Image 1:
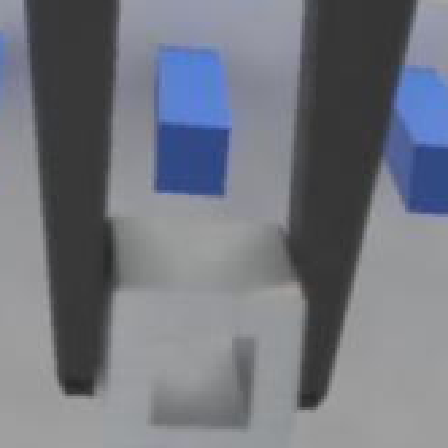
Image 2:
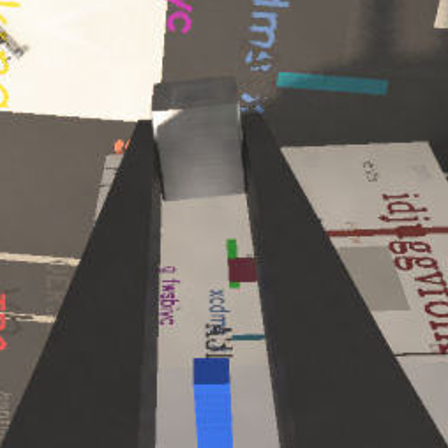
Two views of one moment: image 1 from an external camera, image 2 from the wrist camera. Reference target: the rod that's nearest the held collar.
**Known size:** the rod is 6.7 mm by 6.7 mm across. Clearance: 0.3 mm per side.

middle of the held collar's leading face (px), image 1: (189, 301)
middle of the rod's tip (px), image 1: (191, 160)
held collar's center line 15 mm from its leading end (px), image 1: (202, 377)
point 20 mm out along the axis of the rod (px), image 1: (195, 208)
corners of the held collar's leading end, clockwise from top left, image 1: (106, 214), (284, 222), (269, 387), (95, 380)
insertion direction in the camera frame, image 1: [-0.01, -0.21, 0.98]
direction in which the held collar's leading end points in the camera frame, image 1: [-0.06, -0.31, 0.95]
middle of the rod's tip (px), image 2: (211, 370)
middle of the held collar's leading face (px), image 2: (204, 180)
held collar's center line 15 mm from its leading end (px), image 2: (194, 97)
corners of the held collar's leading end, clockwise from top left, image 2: (164, 167), (242, 159), (248, 194), (162, 203)
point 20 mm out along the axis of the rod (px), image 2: (206, 285)
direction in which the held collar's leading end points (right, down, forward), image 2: [0.13, 0.93, 0.33]
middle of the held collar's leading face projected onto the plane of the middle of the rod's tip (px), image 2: (214, 359)
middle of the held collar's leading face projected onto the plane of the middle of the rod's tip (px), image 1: (183, 189)
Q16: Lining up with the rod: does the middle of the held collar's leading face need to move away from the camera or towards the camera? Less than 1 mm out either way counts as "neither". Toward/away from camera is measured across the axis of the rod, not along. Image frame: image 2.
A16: towards
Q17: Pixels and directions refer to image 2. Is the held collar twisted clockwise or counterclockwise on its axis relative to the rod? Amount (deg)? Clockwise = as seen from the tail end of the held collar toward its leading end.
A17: counterclockwise, 1°
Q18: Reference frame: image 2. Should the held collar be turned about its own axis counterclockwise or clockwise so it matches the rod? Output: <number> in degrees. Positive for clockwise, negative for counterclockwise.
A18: +1
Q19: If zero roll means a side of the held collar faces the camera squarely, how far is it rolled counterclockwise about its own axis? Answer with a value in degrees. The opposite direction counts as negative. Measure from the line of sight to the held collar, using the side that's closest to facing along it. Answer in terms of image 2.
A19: -2
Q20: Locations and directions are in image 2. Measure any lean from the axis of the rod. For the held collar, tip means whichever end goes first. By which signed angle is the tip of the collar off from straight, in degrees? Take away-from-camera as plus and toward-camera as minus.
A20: -6°
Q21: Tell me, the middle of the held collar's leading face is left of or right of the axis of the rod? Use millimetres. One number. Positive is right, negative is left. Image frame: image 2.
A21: +0.6
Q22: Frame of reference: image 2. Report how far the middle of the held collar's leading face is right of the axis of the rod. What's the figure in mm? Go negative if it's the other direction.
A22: +0.6
